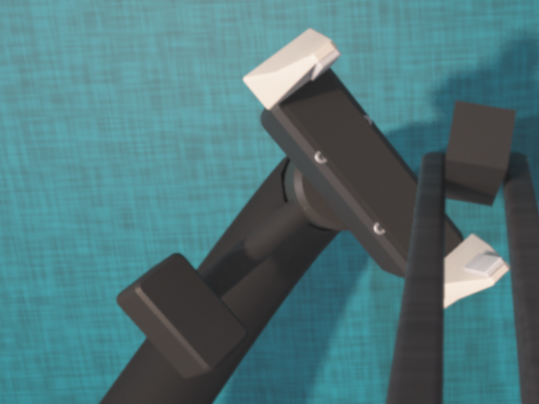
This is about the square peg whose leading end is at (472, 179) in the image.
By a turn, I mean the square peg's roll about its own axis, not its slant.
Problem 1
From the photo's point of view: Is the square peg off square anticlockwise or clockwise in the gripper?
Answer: Clockwise
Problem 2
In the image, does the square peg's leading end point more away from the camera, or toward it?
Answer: Away
